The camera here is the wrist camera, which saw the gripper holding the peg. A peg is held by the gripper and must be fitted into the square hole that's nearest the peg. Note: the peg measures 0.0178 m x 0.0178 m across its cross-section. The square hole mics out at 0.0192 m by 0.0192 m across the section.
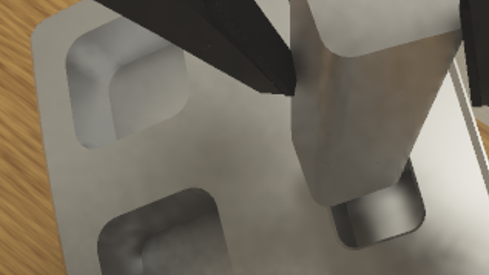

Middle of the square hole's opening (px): (372, 196)
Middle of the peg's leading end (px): (346, 153)
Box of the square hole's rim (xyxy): [319, 142, 426, 252]
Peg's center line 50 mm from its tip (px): (370, 31)
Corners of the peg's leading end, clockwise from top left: (286, 126), (374, 98), (406, 181), (316, 211)
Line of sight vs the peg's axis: 18.7°
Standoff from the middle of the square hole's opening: 23 mm
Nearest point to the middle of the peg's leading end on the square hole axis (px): (351, 173)
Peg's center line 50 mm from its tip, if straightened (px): (267, 55)
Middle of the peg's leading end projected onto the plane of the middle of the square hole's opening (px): (367, 179)
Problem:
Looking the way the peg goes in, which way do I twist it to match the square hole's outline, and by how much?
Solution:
Clockwise, 4.2°
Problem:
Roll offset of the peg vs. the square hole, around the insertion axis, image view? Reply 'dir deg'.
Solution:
ccw 4.2
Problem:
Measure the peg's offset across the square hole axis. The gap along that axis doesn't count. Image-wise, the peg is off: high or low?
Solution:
High
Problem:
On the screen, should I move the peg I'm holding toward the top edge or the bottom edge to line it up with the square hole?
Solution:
bottom
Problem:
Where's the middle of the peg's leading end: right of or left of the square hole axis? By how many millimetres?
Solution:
Left, 1 mm
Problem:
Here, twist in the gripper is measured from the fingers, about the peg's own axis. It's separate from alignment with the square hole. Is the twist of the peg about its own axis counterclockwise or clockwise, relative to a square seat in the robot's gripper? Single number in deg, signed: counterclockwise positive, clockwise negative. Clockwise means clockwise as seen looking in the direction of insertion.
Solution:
27.5
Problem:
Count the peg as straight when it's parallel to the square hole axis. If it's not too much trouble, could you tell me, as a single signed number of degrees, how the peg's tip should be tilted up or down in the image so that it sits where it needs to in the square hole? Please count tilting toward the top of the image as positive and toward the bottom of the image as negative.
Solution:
+3.9°
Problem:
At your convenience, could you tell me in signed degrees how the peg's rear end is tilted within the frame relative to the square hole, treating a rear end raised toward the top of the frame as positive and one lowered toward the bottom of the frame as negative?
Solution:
+3.9°
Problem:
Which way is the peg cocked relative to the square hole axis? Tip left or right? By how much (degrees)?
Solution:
Left, 14.9°
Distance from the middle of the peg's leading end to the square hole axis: 4 mm
